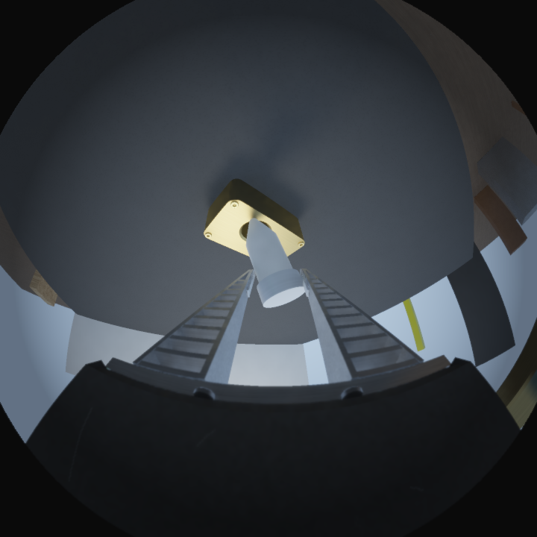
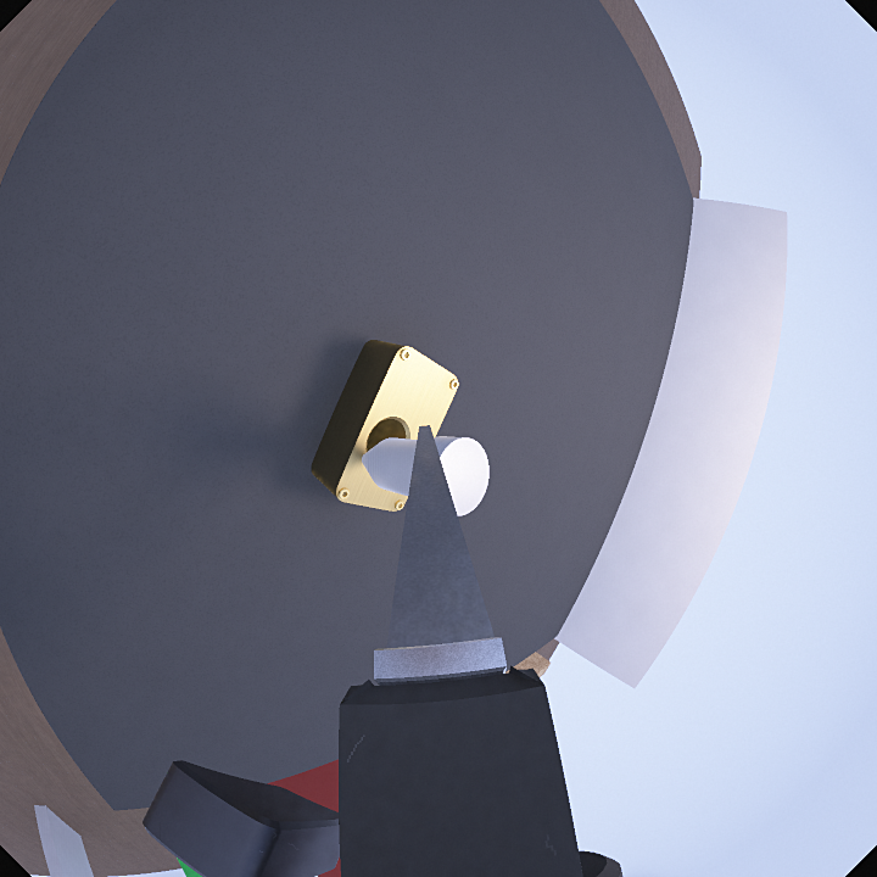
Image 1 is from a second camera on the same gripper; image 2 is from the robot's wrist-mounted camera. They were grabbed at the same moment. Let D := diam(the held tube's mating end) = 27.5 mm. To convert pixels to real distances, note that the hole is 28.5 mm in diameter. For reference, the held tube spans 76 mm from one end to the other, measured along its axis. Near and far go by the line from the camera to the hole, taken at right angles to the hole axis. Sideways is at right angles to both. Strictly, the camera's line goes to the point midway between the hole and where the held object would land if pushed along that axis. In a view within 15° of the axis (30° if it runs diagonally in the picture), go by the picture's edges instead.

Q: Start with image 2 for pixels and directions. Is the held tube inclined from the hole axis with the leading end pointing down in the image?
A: Yes
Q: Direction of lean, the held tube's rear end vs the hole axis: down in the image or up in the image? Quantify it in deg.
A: Up, 13 degrees
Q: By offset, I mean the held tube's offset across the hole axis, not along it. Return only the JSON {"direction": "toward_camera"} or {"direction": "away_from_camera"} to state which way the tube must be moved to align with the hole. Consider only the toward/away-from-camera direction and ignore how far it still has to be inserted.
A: {"direction": "away_from_camera"}
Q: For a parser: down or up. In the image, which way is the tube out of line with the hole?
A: down
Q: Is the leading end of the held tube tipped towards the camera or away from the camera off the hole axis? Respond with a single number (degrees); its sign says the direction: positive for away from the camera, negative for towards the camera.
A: 9
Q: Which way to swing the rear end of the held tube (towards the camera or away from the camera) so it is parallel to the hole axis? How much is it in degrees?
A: Away, 9 degrees
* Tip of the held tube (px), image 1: (253, 220)
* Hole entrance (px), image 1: (255, 232)
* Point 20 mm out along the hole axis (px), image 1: (256, 248)
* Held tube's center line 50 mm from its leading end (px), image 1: (272, 267)
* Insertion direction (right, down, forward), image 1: [-0.09, -0.84, 0.54]
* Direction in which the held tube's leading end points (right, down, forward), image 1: [-0.34, -0.84, 0.43]
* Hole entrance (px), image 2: (388, 442)
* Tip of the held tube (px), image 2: (366, 459)
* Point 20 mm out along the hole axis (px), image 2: (409, 454)
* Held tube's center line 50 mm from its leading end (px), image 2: (422, 469)
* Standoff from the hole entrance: 2.4 mm
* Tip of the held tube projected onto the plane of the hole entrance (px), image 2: (364, 457)
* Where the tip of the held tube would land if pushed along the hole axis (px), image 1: (252, 219)
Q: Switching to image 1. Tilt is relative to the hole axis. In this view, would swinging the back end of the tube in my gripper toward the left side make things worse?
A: No
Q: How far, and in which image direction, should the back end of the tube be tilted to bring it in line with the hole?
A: 15° to the left
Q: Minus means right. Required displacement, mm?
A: -1.7 mm
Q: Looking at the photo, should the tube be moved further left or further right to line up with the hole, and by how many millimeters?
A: Further right, 1.7 mm
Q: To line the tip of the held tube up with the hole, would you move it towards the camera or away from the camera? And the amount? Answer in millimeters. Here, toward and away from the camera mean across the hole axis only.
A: Away, 17.9 mm
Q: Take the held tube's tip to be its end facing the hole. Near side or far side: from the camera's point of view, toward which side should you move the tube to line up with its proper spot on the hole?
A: Far side
